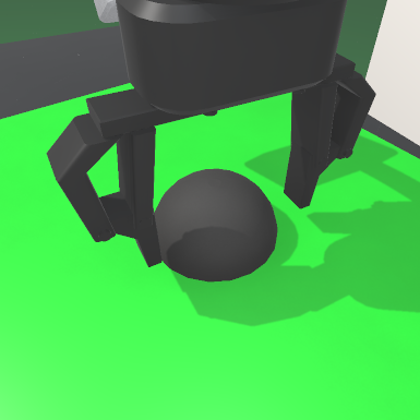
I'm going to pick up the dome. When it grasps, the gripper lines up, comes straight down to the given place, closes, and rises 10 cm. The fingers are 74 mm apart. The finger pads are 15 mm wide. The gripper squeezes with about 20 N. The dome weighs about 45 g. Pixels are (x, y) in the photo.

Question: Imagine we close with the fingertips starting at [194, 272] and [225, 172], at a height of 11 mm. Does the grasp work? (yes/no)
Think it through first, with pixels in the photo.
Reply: Way in: clear.
The fingers overlap it by 22 mm from their tips.
Width at the pads: 61 mm
Once gripped, the pads press on it about 20° from head-on.
Weight: about 45 g
Center of mass: [214, 214], 1 mm horizontally from the middle of where it's gripped
The pads can hold that.
Answer: yes
